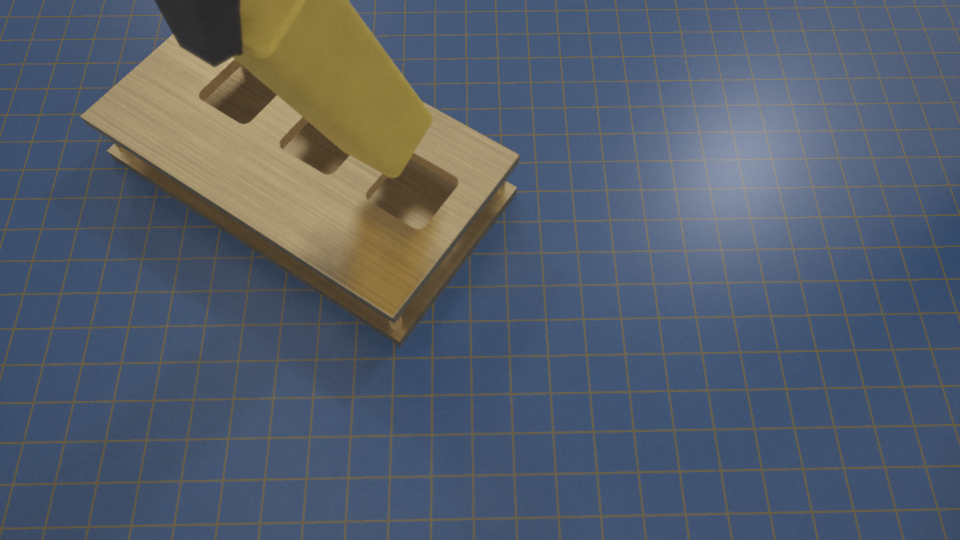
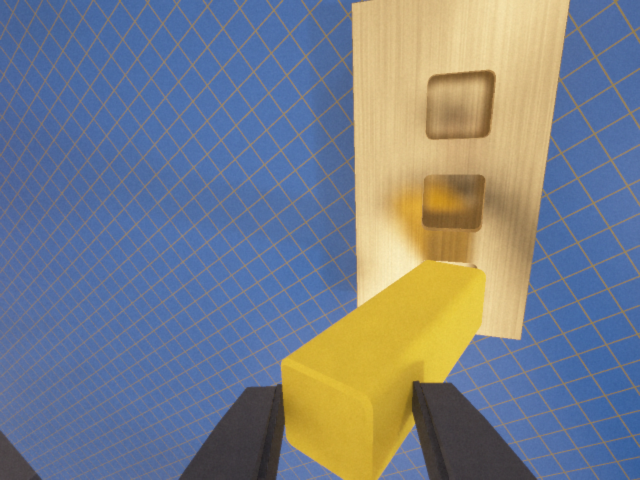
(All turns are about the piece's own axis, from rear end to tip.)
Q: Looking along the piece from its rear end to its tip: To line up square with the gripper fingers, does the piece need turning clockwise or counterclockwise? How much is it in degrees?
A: Counterclockwise, 2°

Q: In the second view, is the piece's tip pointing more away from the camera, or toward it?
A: Away

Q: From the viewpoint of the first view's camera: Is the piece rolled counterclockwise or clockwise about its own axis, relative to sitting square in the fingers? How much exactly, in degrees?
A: Clockwise, 2°
